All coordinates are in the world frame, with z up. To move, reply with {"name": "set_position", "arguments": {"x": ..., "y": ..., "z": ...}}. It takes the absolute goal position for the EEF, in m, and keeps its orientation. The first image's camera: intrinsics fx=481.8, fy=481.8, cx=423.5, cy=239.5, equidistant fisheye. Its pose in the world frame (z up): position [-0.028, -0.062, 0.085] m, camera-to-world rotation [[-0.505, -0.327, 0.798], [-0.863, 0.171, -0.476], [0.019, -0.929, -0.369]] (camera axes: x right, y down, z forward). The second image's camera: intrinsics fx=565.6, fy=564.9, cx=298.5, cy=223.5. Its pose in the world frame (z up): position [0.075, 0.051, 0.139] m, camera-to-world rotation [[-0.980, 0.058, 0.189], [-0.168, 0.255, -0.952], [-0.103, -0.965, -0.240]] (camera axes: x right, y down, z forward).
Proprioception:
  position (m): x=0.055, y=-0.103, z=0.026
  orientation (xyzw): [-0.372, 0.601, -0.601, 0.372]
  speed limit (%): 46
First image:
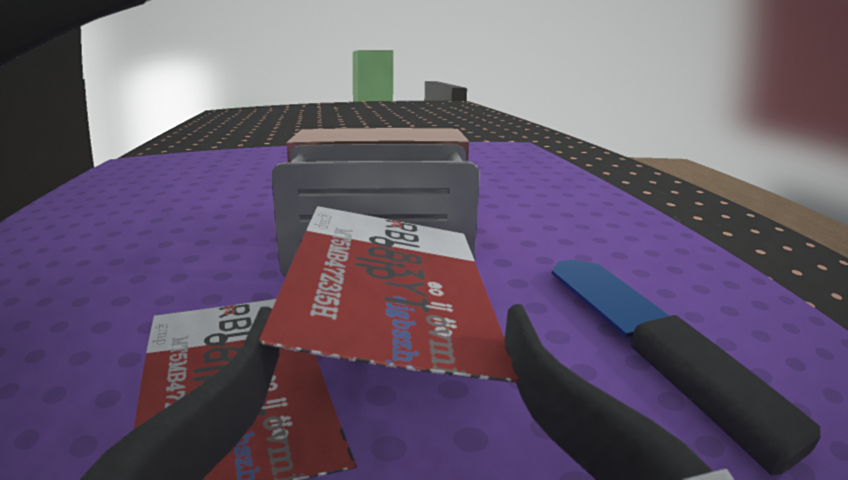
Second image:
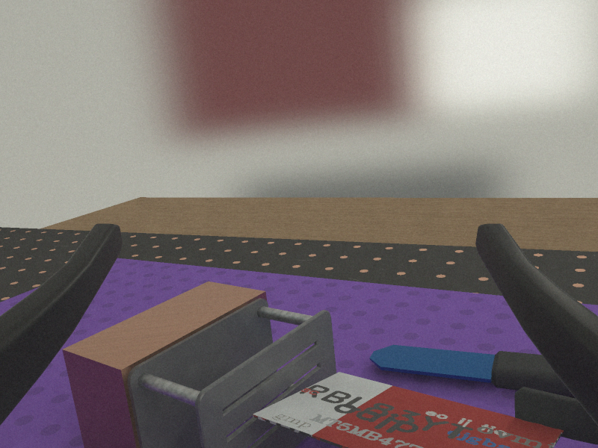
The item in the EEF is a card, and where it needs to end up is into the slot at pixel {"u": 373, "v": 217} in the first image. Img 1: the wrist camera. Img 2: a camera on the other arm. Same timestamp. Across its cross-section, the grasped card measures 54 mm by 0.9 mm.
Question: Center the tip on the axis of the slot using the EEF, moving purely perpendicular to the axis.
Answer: {"name": "set_position", "arguments": {"x": 0.058, "y": -0.097, "z": 0.026}}
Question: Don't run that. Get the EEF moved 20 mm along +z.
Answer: {"name": "set_position", "arguments": {"x": 0.055, "y": -0.103, "z": 0.046}}
